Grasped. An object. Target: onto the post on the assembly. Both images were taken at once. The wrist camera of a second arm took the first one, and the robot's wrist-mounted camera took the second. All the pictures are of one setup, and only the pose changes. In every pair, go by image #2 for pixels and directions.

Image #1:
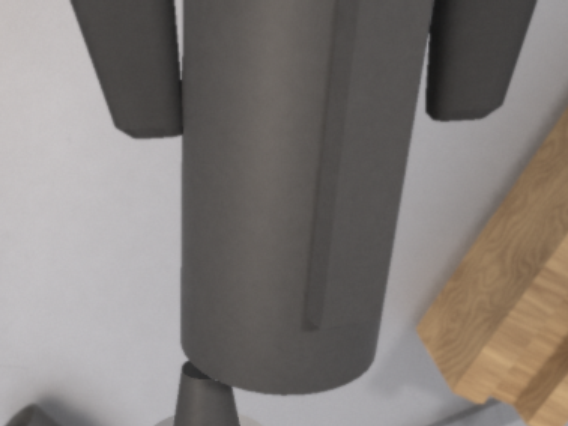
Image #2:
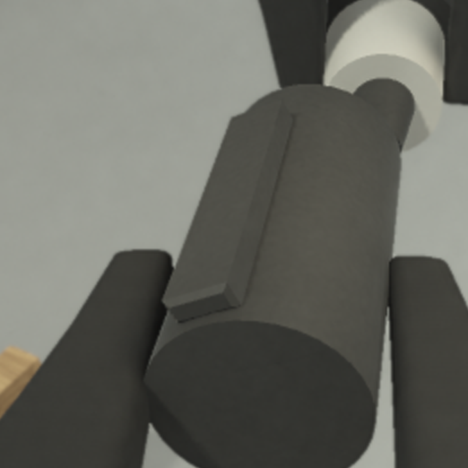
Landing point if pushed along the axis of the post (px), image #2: (316, 147)
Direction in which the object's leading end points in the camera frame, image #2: [0.13, -0.59, 0.80]
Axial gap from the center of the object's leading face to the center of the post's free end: 2.6 mm

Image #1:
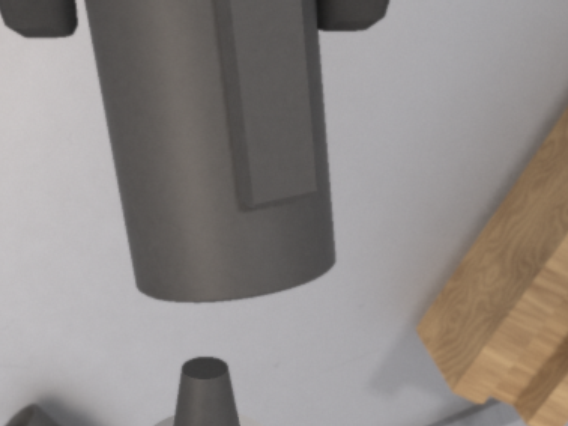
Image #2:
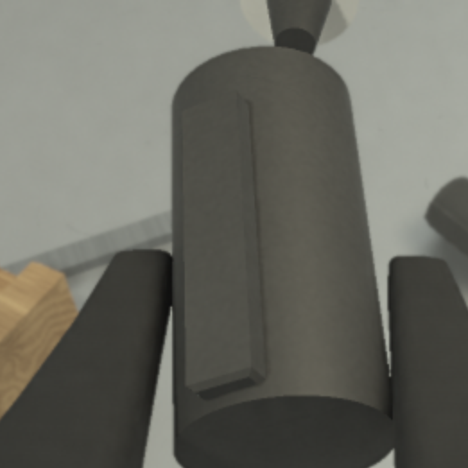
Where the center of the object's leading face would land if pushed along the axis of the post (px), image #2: (267, 57)
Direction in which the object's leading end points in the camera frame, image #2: [-0.07, -0.82, 0.57]
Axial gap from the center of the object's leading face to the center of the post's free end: 9.5 mm

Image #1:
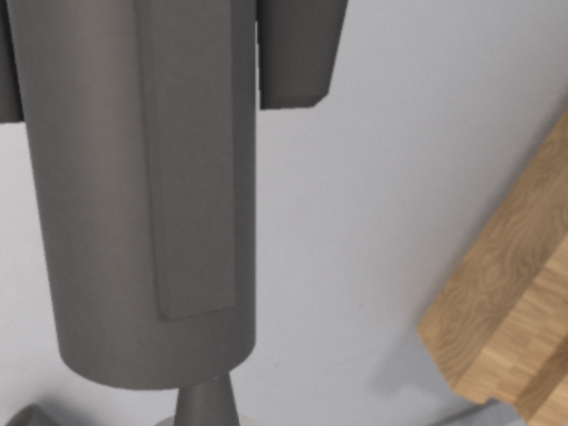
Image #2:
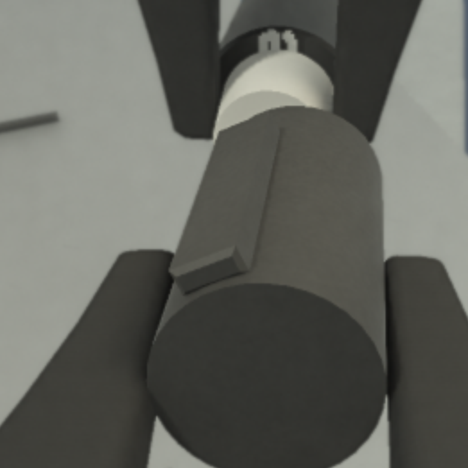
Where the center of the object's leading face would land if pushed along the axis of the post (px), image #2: (299, 173)
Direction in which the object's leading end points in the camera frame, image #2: [0.07, -0.46, 0.88]
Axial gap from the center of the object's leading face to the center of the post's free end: 3.1 mm
